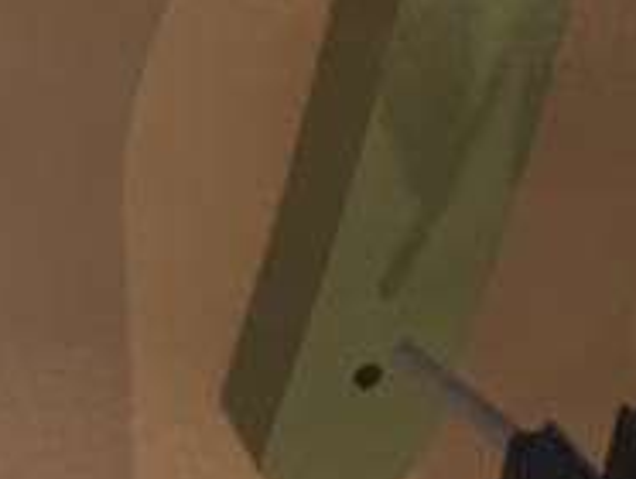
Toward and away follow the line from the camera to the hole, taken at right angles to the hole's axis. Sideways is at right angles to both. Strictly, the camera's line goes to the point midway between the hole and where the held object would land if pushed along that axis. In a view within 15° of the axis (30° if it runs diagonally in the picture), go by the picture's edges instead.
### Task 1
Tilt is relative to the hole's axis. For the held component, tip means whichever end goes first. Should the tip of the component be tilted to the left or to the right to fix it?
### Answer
The tip should be tilted to the right.

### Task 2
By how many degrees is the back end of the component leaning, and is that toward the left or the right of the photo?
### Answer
7°, toward the right.

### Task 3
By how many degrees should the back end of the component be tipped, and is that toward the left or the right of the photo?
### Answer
7°, toward the left.

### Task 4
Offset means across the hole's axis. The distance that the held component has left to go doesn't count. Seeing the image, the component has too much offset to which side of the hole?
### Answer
The right

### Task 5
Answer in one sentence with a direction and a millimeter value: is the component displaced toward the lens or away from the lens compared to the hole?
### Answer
It is displaced 6 mm toward the lens.

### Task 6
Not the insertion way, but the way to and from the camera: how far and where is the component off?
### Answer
6 mm too close to the camera

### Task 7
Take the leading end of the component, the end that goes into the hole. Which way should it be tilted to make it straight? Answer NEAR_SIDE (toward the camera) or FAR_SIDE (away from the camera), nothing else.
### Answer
FAR_SIDE
